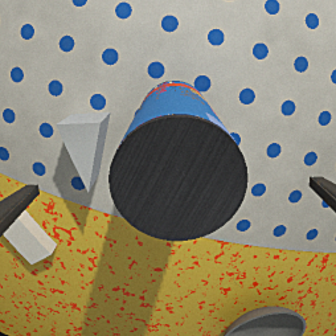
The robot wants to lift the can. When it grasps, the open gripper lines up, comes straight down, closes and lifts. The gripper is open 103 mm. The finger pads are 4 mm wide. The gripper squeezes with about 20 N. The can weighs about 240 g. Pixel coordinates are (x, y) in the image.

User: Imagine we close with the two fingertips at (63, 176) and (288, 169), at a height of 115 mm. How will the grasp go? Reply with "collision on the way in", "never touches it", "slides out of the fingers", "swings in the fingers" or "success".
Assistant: success
